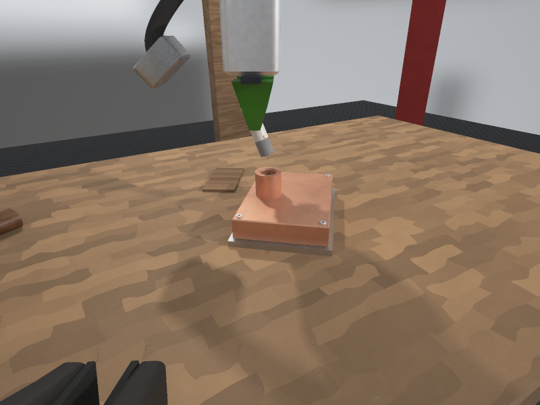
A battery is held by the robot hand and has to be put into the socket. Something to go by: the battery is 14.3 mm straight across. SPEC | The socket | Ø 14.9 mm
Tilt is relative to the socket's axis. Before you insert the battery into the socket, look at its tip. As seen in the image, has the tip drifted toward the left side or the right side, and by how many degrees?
The right side, 21.2 degrees

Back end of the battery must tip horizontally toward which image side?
Right

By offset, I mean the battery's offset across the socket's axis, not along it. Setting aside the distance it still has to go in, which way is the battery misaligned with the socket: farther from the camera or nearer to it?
Farther

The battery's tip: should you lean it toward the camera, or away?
away

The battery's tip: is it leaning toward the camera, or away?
toward

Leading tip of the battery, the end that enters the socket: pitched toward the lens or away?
Toward the lens
